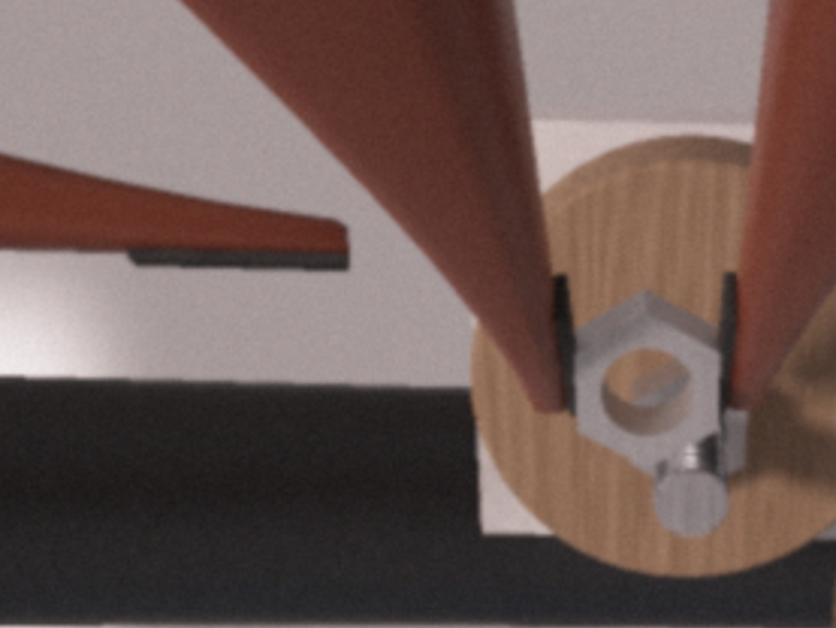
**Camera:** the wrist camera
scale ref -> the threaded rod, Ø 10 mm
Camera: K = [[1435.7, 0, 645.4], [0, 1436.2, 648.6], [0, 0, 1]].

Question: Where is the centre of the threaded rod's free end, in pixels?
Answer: [691, 504]
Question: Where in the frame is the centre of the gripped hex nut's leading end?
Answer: [647, 364]
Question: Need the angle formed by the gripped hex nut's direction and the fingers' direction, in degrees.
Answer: 46 deg
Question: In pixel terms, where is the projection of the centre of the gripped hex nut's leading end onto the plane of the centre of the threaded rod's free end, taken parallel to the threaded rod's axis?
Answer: [647, 349]
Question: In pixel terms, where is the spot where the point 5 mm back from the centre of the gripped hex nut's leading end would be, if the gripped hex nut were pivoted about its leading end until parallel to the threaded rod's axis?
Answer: [646, 380]
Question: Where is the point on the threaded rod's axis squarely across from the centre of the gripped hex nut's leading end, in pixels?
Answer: [692, 521]
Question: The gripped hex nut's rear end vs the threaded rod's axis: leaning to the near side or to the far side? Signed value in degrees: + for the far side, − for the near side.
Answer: 1
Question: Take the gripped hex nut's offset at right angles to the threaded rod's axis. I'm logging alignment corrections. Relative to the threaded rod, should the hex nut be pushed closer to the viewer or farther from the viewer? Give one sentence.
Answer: It should be pushed farther from the viewer.
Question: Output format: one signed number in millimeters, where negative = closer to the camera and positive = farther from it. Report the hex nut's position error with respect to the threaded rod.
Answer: -21
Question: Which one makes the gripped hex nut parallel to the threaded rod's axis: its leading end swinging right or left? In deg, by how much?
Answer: Right, 1 deg
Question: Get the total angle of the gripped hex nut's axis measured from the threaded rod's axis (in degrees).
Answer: 1 deg
